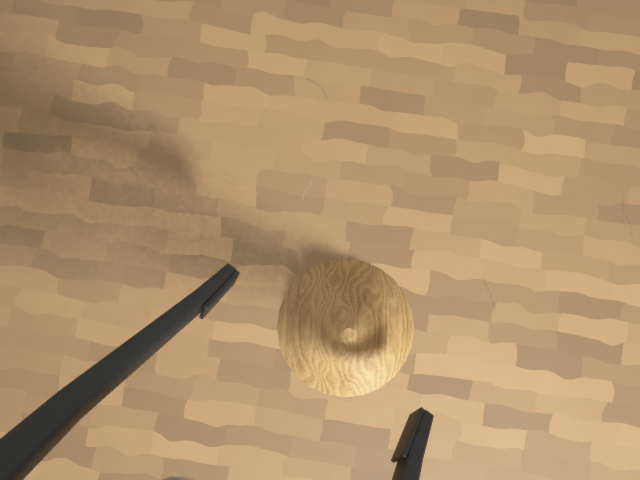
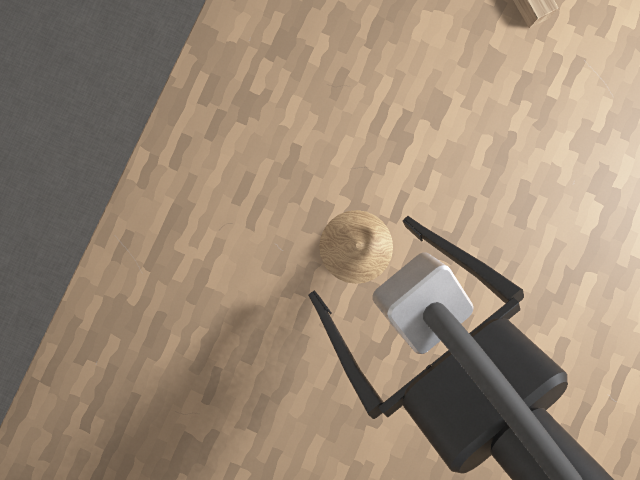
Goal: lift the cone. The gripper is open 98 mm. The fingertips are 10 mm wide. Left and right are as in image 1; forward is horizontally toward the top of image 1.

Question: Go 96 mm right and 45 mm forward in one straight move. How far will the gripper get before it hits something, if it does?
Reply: All the way
